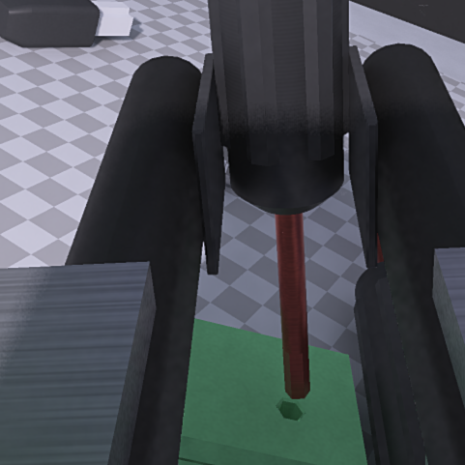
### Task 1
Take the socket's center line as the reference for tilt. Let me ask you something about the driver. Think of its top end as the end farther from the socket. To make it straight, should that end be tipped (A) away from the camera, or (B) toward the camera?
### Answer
A
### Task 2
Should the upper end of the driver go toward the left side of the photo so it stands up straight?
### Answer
No
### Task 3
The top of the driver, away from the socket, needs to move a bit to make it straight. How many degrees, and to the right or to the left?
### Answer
19° to the right
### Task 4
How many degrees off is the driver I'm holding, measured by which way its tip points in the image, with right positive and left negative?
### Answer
19°
